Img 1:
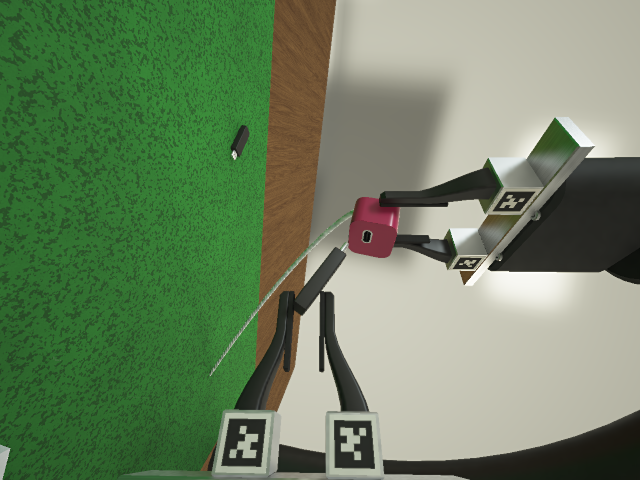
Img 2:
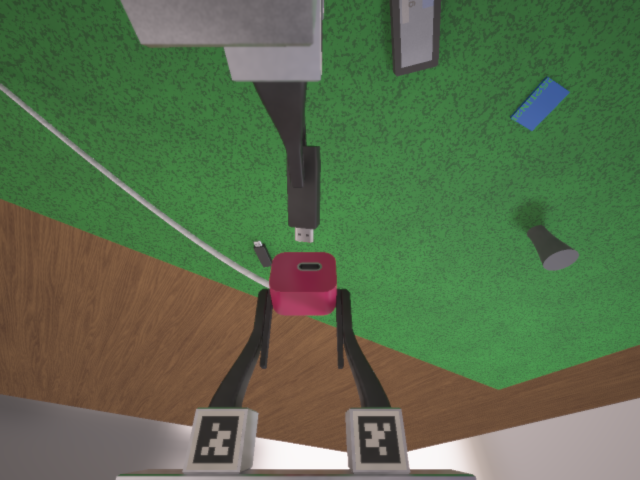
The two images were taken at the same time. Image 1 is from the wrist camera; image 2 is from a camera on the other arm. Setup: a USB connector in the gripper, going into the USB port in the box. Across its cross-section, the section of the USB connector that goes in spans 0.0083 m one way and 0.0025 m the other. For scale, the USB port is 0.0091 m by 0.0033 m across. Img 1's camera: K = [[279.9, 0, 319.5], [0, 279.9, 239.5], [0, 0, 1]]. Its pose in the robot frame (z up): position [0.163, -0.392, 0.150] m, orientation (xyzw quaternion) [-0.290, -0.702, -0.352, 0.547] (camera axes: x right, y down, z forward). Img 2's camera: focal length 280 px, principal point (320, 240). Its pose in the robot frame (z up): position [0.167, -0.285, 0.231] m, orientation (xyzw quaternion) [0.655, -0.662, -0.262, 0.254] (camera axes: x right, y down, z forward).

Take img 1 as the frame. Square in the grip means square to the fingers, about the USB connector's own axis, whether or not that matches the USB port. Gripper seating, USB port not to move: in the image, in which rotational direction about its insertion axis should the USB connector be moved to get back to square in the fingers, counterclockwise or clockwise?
Counterclockwise
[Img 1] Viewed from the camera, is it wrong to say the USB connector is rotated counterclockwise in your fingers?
Yes
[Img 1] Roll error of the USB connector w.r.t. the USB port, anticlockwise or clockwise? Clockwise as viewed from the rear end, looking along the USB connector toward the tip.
clockwise
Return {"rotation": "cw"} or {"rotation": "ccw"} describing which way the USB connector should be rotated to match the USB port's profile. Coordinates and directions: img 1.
{"rotation": "ccw"}
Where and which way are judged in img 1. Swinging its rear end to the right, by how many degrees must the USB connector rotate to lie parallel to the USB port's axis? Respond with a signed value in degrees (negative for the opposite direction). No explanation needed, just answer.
19
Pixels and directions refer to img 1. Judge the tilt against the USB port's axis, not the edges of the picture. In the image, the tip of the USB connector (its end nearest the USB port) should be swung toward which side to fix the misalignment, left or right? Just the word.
left
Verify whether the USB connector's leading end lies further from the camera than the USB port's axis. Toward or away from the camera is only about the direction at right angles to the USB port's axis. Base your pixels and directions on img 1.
yes
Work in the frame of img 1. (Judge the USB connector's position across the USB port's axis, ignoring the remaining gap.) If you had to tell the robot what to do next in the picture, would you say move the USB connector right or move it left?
I'd say move it right.
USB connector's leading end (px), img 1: (345, 246)
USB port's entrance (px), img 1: (366, 236)
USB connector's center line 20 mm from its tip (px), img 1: (323, 275)
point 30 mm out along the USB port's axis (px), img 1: (355, 289)
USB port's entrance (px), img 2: (309, 266)
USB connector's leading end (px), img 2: (304, 240)
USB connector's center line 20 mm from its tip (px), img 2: (303, 196)
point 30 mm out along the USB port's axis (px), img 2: (307, 209)
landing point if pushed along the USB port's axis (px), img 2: (304, 251)
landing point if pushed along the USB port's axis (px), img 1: (348, 236)
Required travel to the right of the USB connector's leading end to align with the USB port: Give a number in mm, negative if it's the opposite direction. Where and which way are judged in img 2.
1.9
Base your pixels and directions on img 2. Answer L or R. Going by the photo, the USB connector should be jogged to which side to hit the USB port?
R
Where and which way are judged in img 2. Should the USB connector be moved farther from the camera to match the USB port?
No
